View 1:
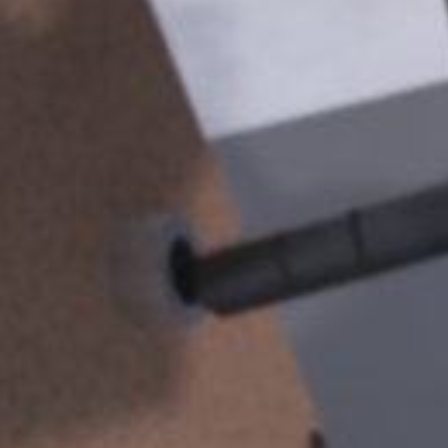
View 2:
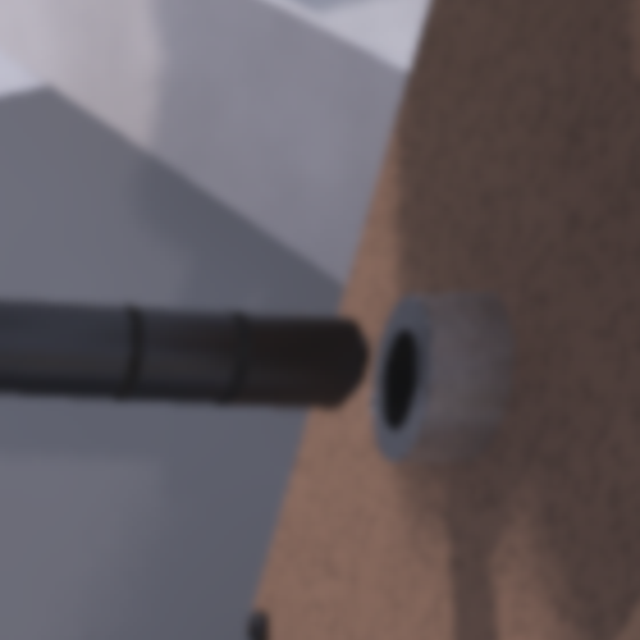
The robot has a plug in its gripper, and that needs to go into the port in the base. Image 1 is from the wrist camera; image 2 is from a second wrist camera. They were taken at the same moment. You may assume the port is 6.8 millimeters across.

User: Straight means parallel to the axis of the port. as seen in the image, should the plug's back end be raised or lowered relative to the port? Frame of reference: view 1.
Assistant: it should be lowered.
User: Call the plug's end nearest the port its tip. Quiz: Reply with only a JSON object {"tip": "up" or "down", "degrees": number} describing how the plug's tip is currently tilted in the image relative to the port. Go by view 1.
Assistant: {"tip": "down", "degrees": 11}
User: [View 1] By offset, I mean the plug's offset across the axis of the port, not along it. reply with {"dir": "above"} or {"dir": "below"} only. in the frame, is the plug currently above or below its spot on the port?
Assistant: {"dir": "below"}
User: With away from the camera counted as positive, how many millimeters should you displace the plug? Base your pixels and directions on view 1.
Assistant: 1.8 mm
